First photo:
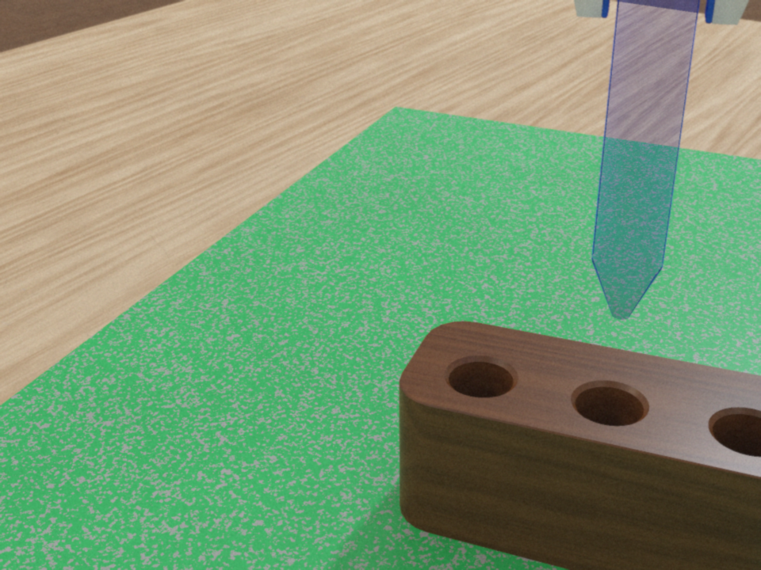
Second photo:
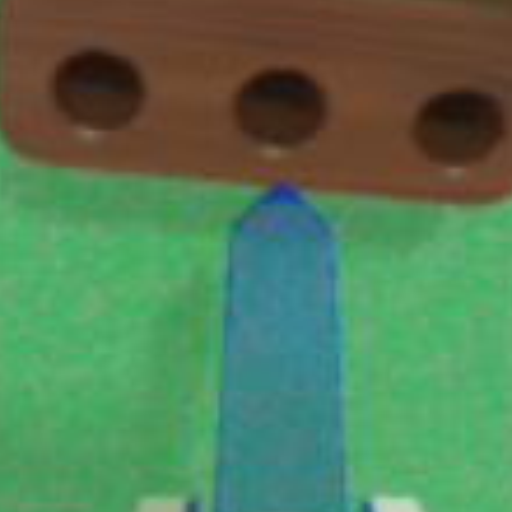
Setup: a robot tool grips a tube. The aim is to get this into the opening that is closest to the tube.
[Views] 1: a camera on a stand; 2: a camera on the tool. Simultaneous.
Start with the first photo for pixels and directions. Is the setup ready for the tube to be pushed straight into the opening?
Yes. It's lined up and straight, so push it straight in.
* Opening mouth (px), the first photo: [609, 402]
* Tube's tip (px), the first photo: [620, 315]
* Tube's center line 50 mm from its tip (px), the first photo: [646, 100]
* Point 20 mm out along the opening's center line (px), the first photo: [618, 330]
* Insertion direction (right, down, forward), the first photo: [0.01, 0.87, 0.48]
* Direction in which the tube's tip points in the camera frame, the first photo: [0.01, 0.88, 0.48]
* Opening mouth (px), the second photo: [280, 112]
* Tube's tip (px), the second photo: [280, 191]
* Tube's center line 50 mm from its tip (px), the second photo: [279, 425]
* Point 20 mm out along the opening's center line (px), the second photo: [280, 178]
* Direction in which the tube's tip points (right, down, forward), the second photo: [0.00, -0.63, 0.78]
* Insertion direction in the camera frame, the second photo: [0.00, -0.63, 0.78]
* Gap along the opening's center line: 24 mm
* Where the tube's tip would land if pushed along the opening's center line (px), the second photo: [280, 111]
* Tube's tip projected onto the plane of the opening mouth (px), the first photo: [609, 401]
